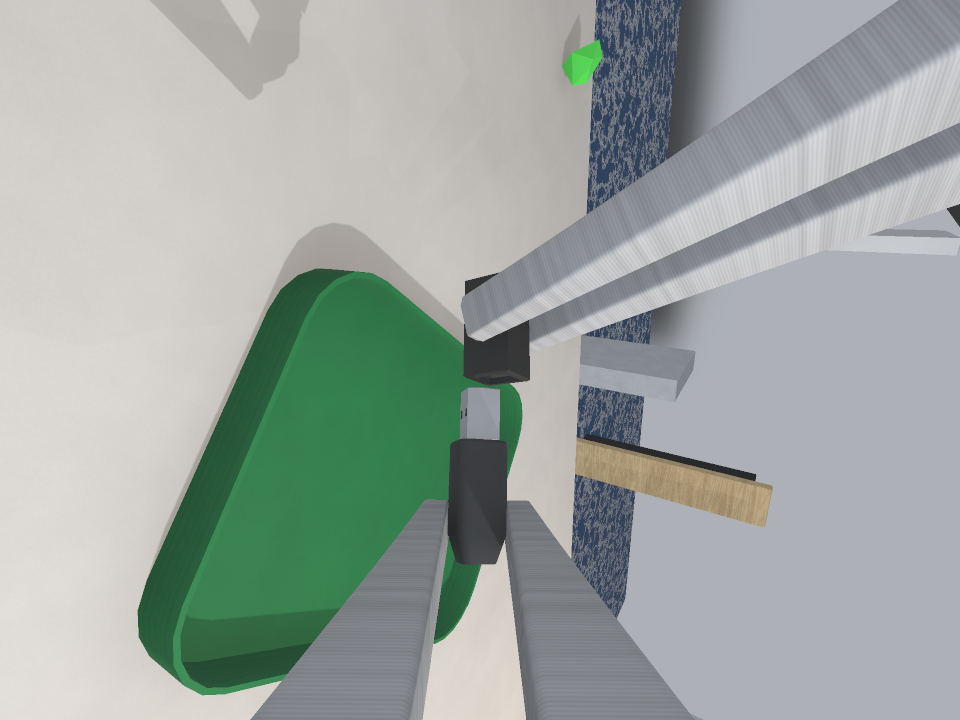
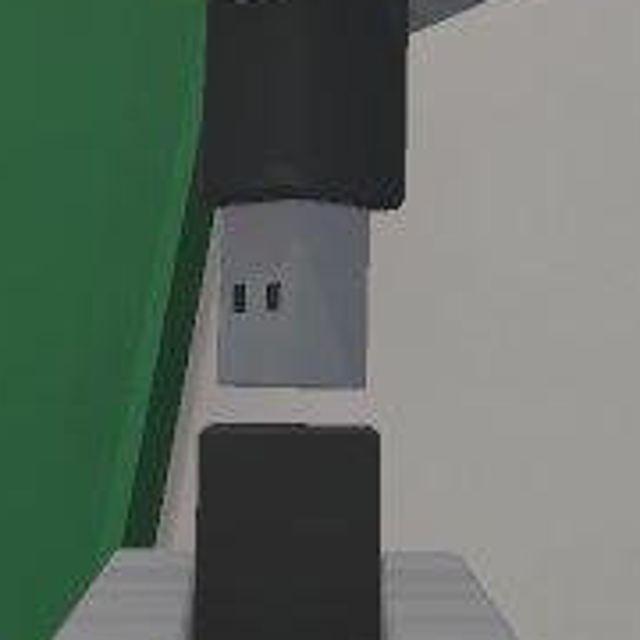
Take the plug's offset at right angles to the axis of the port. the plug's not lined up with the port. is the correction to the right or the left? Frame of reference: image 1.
to the right

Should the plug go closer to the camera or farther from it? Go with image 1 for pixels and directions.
Closer
